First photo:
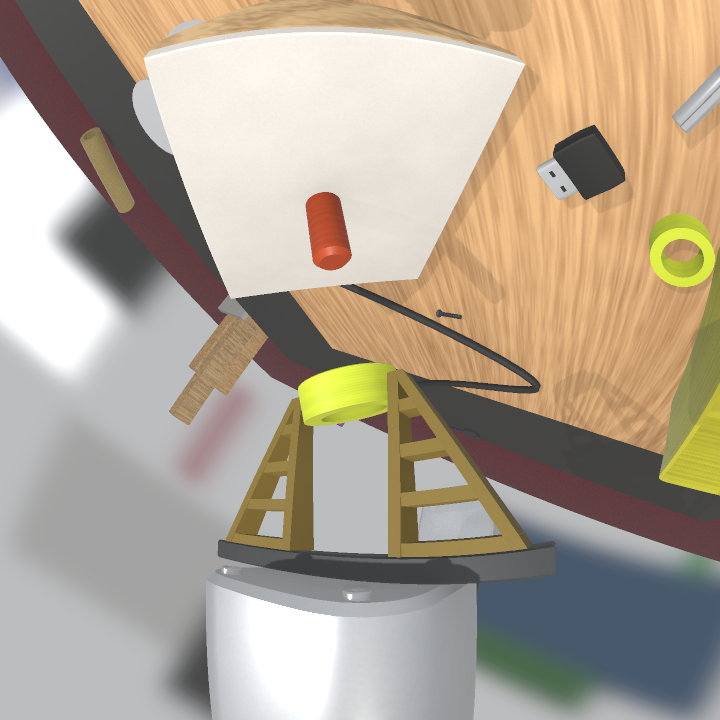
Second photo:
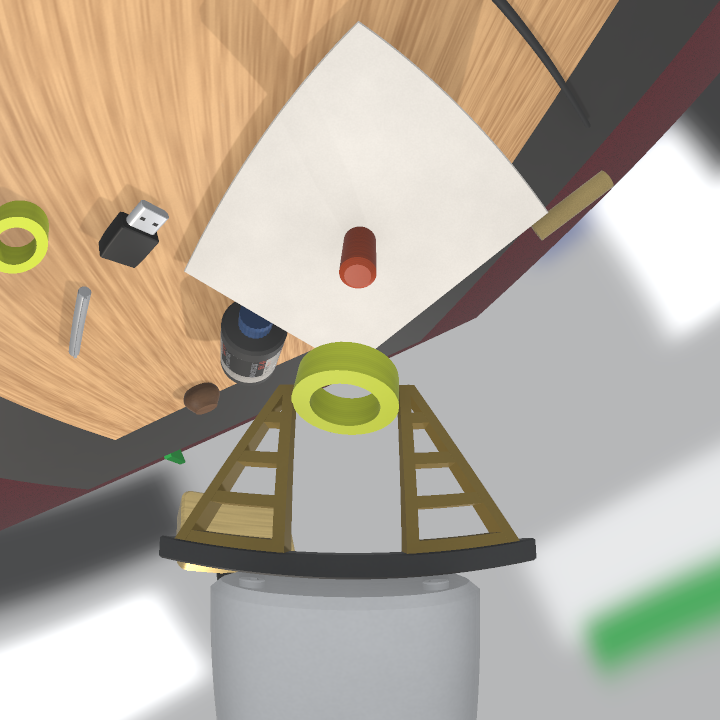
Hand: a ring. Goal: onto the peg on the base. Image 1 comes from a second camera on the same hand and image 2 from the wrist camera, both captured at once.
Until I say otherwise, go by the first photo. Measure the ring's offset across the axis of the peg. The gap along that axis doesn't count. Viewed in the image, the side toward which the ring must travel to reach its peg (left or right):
Right
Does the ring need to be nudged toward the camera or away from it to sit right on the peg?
Away from it
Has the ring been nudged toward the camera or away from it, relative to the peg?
Toward it
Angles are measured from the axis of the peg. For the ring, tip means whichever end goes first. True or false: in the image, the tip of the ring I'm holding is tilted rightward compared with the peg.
False
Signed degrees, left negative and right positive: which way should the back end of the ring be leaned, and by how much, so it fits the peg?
-2.4°
